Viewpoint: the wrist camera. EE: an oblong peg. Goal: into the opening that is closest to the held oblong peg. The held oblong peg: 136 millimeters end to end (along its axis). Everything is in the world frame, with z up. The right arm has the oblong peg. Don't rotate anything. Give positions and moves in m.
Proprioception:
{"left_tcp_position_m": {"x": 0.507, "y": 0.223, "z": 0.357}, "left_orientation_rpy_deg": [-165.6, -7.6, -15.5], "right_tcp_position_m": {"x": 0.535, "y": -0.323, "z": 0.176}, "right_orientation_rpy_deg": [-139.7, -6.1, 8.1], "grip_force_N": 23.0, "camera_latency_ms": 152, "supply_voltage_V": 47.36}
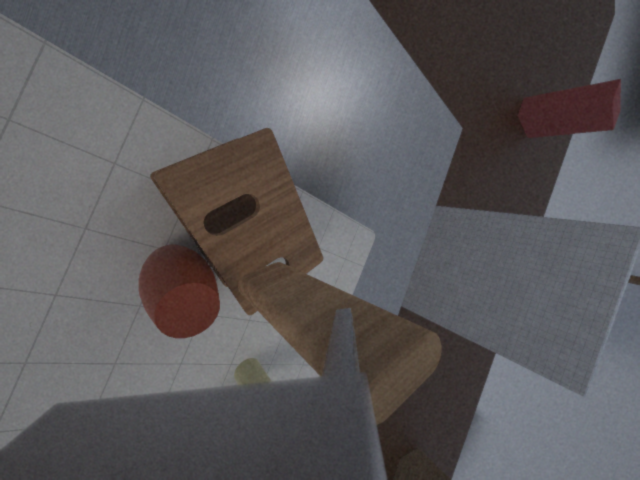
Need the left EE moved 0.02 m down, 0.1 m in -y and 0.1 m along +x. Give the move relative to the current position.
{"x": 0.100, "y": -0.100, "z": -0.020}
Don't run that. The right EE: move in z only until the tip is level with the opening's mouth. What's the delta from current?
{"x": 0.000, "y": 0.000, "z": -0.001}
